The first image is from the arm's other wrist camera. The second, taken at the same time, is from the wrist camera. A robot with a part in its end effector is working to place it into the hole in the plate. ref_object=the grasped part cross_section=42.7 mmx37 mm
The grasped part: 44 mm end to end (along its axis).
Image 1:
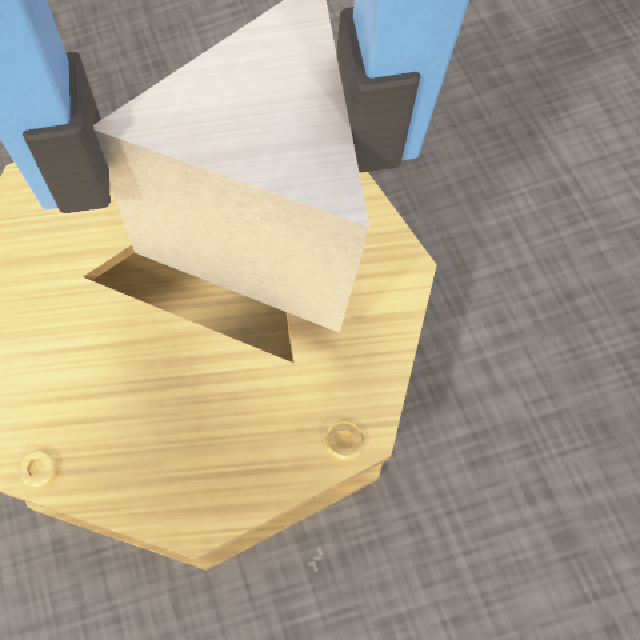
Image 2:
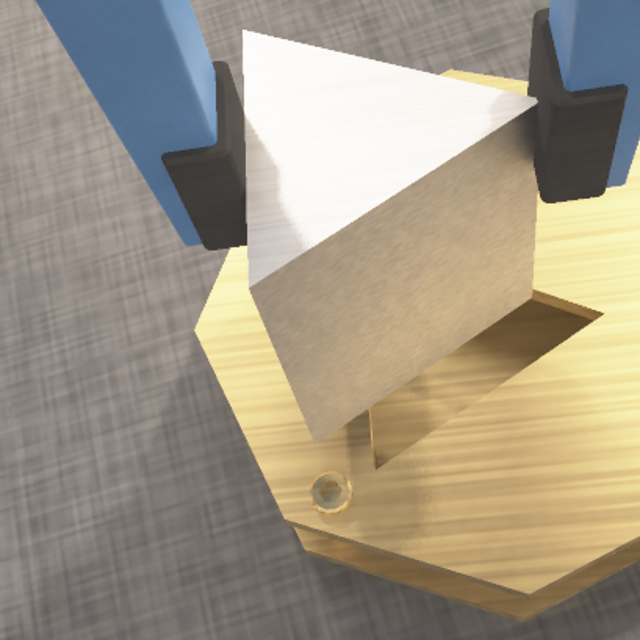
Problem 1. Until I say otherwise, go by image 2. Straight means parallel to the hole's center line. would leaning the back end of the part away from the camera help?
no

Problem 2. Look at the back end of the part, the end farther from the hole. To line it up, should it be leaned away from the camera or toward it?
Toward it

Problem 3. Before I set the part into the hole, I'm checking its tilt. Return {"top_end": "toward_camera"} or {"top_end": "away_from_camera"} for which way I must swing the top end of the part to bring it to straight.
{"top_end": "toward_camera"}

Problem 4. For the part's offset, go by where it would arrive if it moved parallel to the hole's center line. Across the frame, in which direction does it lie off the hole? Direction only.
left

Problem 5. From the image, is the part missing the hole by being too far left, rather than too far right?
Yes
